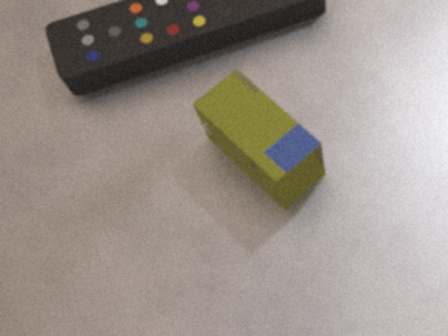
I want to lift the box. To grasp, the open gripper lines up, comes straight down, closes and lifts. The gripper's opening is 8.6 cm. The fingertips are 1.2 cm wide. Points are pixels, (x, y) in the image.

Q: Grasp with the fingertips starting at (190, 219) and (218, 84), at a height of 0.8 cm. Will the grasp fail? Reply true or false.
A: true
